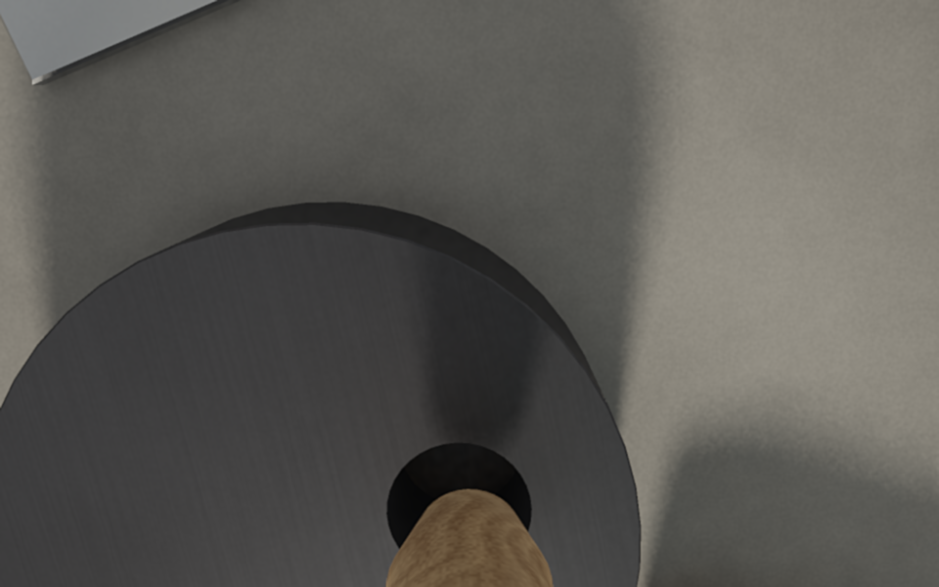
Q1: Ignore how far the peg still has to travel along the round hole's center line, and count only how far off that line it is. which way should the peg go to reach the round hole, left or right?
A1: left

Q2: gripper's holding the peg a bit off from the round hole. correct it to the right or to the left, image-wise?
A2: to the left

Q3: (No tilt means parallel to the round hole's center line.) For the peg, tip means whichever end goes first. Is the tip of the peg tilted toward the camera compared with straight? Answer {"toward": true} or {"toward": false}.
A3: {"toward": true}

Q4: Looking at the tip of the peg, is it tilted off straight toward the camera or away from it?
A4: Toward

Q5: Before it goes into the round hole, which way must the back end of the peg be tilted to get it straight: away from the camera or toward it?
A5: The back end must be tilted 6° toward the camera.
